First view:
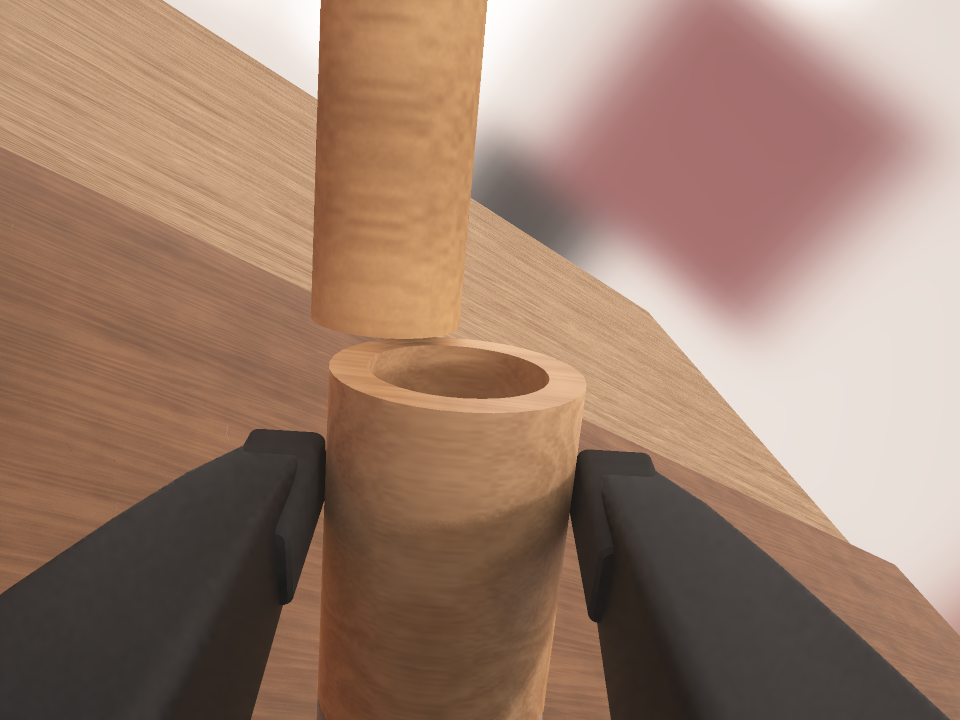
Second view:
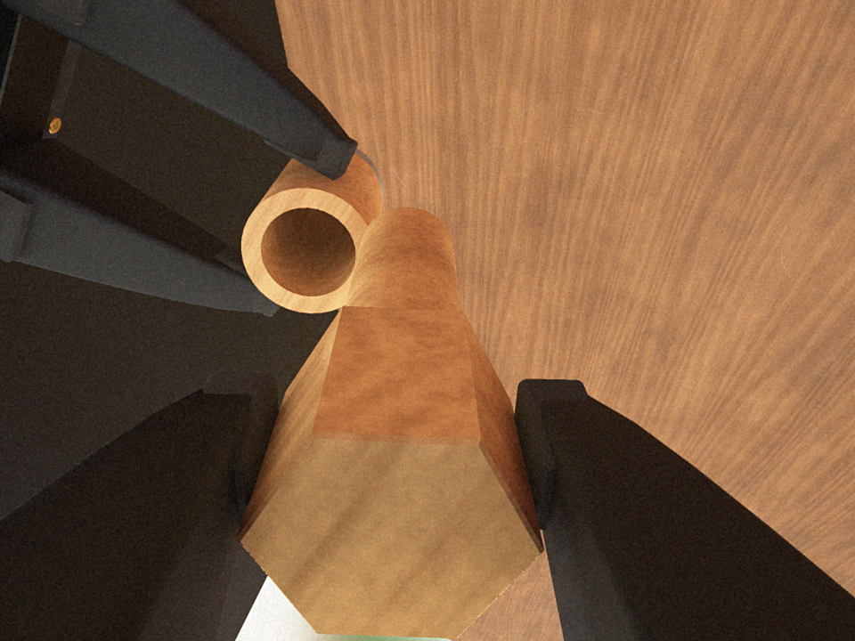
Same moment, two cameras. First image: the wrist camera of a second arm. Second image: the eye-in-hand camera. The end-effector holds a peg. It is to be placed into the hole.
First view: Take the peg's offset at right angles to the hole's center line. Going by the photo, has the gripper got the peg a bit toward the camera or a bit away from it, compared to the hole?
A bit away from the camera, 21.2 mm.
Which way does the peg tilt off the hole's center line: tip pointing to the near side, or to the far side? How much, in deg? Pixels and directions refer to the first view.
Far side, 1°
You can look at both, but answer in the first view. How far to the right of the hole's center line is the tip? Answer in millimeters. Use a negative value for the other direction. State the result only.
-10.4
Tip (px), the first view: (386, 319)
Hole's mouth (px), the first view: (458, 369)
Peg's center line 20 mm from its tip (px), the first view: (394, 184)
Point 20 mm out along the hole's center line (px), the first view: (472, 206)
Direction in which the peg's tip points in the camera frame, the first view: [-0.09, 0.96, 0.27]
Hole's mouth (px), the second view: (308, 253)
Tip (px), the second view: (406, 252)
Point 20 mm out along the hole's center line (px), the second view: (295, 286)
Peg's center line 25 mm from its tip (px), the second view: (404, 295)
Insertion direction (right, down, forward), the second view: [-0.02, -0.44, 0.90]
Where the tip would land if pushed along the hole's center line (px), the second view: (406, 250)
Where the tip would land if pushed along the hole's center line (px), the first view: (385, 324)
